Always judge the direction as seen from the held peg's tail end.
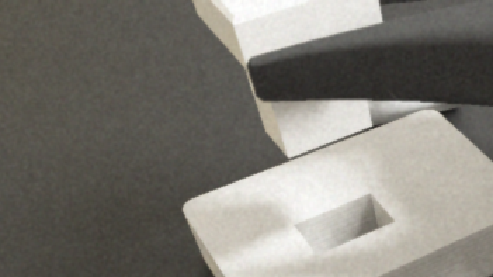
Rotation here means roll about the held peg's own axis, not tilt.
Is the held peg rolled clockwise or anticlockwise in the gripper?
Anticlockwise
